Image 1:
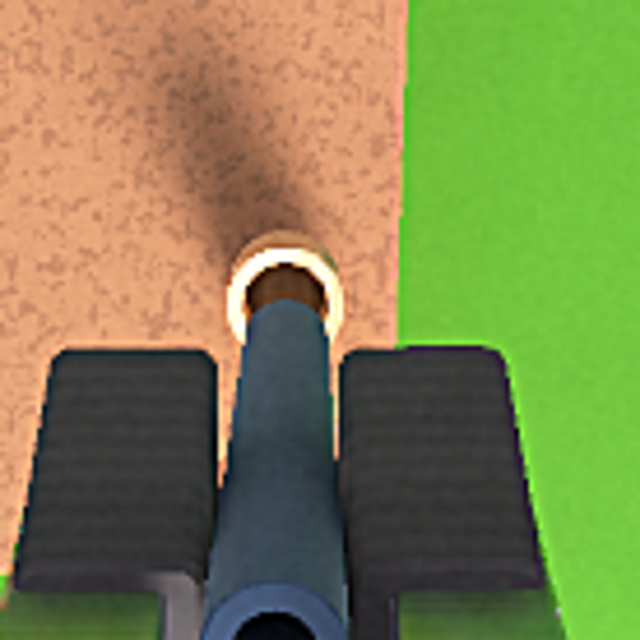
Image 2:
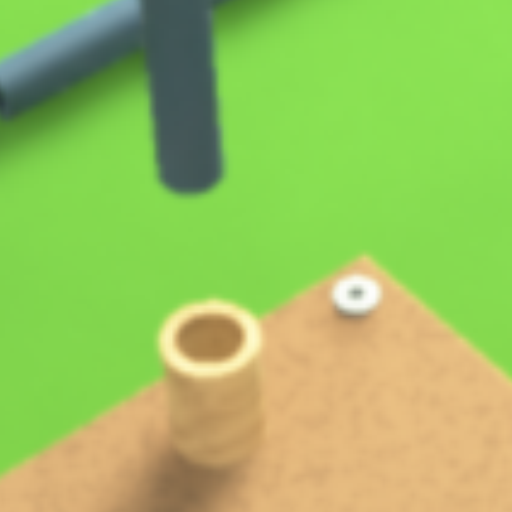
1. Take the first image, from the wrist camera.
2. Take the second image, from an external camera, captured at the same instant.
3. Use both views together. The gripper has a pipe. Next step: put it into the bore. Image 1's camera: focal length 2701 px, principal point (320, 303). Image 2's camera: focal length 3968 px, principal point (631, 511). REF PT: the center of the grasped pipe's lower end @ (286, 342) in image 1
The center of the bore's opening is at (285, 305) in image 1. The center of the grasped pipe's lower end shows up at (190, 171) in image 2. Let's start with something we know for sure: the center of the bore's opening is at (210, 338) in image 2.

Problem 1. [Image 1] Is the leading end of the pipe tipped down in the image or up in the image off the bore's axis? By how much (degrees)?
0°
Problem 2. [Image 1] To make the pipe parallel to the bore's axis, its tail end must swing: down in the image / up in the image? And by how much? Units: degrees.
0°
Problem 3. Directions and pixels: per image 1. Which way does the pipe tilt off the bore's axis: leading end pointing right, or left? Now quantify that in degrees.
0°
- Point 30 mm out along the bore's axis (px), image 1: (286, 357)
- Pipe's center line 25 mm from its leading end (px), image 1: (284, 395)
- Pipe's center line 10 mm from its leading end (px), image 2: (183, 97)
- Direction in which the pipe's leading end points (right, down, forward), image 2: [-0.02, 0.65, 0.76]
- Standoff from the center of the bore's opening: 24.0 mm
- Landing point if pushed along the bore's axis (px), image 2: (207, 340)
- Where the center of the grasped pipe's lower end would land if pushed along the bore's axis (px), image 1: (285, 301)
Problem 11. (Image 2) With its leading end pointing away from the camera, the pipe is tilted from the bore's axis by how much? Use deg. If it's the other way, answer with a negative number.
0
